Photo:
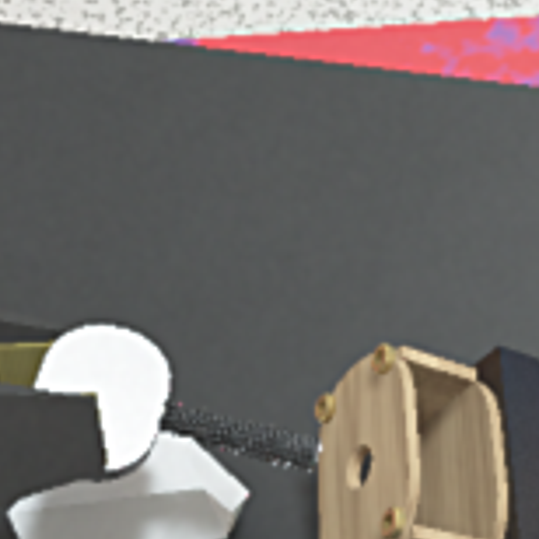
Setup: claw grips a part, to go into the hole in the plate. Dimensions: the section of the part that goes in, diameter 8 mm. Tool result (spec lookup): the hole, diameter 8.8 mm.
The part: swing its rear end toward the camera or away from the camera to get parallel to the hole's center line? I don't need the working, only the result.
toward

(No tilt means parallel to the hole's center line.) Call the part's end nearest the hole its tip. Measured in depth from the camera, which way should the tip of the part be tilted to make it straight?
Away from the camera
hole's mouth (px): (359, 466)
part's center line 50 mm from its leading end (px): (67, 393)
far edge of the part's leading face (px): (315, 455)
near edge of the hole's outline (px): (369, 469)
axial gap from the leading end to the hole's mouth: 10.3 mm
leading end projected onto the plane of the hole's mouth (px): (358, 466)
